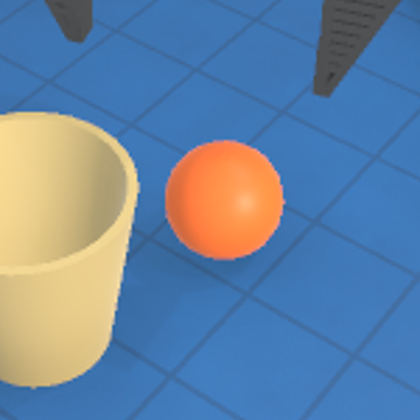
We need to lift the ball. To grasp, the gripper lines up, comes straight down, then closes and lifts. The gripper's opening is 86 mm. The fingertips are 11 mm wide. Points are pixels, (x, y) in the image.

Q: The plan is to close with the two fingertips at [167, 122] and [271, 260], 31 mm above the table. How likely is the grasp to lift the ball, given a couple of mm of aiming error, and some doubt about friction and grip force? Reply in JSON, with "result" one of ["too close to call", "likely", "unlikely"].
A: {"result": "too close to call"}
